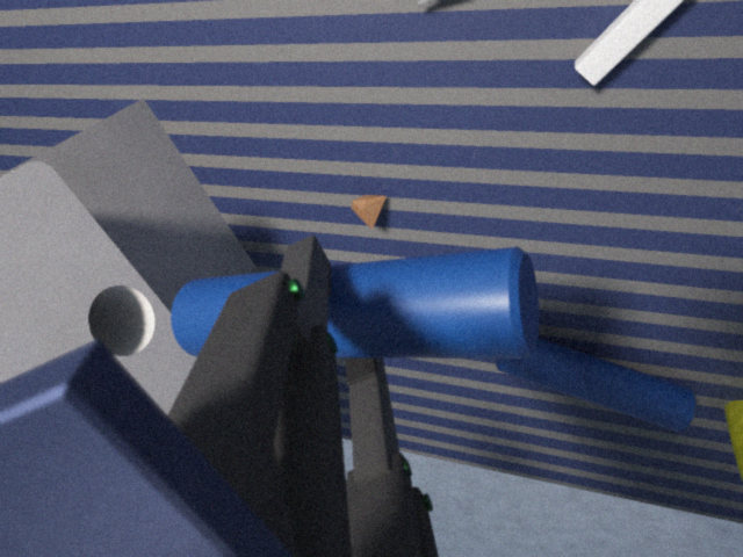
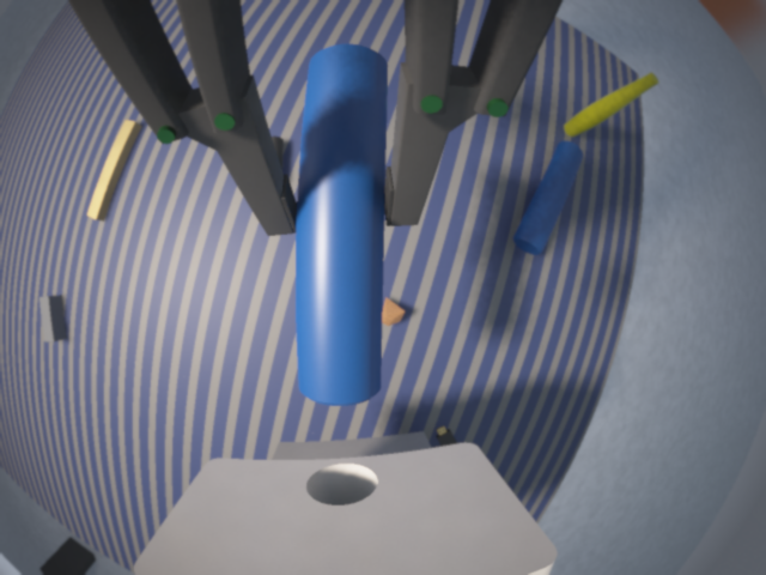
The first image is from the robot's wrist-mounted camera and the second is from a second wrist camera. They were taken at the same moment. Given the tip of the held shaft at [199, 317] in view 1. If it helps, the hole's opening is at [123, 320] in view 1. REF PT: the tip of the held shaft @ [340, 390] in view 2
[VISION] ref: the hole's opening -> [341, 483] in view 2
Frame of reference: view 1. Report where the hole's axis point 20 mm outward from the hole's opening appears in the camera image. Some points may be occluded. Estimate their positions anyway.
[154, 313]
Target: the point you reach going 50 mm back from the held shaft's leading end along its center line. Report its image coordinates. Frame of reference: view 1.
[305, 312]
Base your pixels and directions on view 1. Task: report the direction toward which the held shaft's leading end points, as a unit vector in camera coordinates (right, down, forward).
[-0.88, 0.07, 0.48]
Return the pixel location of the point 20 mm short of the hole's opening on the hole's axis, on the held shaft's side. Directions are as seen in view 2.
[335, 444]
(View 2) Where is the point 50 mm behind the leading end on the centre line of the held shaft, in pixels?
[339, 251]
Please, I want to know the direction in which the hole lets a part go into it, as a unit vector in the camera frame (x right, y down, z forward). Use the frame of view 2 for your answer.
[0.07, 1.00, 0.04]
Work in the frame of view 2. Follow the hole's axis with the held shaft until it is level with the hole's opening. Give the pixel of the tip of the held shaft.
[352, 486]
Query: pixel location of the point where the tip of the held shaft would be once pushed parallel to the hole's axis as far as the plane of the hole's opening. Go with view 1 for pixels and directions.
[126, 332]
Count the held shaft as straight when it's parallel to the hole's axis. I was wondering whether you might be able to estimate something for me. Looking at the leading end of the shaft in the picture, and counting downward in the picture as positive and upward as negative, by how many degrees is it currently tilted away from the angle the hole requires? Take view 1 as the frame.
-6°
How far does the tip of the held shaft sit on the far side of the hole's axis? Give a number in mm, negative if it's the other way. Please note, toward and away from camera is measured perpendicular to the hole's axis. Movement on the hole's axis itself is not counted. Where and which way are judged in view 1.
0
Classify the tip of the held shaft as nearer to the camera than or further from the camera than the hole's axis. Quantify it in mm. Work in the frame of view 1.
0 mm
